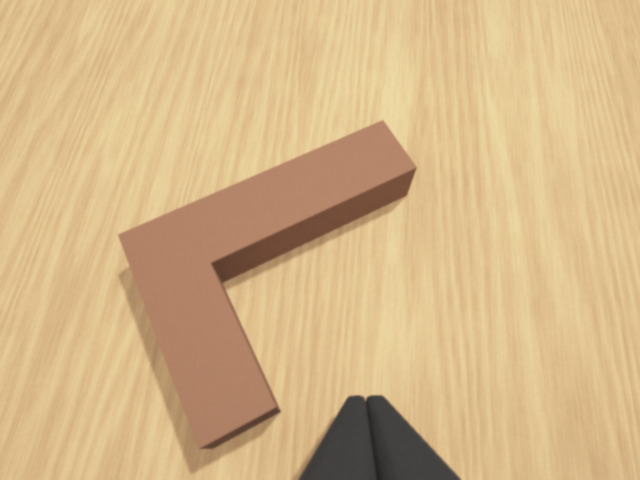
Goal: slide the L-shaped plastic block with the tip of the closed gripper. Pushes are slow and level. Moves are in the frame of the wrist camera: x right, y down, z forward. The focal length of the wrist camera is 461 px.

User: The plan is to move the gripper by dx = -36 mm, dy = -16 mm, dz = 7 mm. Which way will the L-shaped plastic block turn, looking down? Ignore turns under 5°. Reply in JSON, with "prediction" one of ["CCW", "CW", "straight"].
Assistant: {"prediction": "CW"}
